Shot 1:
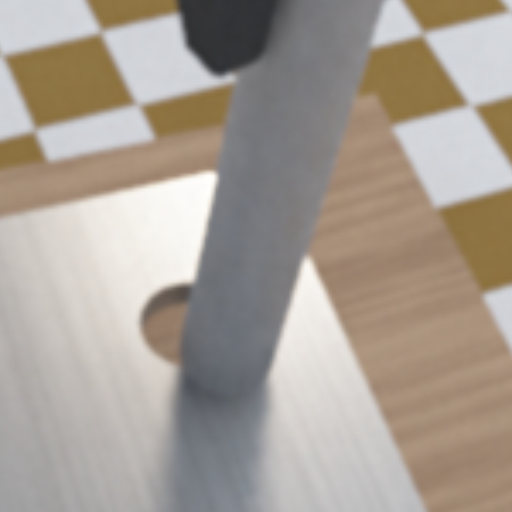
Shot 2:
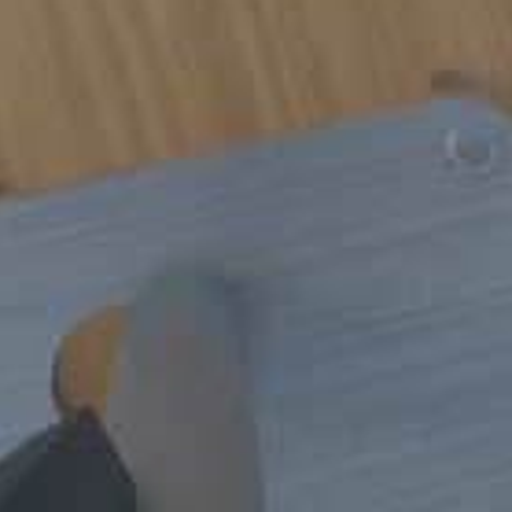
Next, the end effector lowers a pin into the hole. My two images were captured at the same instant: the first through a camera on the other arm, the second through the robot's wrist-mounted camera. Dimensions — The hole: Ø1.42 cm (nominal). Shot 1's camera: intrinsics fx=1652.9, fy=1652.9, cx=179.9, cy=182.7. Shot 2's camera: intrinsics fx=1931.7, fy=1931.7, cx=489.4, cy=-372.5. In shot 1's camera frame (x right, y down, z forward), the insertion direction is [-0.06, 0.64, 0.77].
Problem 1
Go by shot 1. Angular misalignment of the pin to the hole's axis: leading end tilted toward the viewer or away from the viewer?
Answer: away
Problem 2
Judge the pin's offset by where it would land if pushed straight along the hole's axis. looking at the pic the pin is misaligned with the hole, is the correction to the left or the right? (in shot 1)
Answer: to the left
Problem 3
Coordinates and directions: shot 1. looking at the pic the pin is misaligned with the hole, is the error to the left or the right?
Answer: to the right
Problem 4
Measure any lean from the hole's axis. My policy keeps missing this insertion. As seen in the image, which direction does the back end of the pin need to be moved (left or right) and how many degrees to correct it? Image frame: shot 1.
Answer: Left, 3 degrees
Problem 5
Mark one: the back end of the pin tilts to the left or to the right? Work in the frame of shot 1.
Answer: right
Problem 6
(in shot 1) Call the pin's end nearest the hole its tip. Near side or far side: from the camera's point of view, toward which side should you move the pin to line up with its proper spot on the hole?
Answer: Far side
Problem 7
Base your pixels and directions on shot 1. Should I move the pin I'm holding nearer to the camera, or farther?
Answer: I should move it farther.
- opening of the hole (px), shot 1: (191,324)
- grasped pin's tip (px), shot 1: (226,352)
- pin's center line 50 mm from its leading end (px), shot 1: (286,119)
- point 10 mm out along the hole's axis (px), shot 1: (196,280)
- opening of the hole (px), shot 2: (122,377)
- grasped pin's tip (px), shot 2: (182,340)
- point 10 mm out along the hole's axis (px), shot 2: (111,408)
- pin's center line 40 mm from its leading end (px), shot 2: (179,459)
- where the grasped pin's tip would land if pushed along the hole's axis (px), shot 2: (183,335)
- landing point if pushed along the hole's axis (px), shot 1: (225,360)
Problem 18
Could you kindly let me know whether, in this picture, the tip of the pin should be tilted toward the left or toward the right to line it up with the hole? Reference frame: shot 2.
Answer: The tip should be tilted toward the right.
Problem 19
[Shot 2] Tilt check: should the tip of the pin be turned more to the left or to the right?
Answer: right
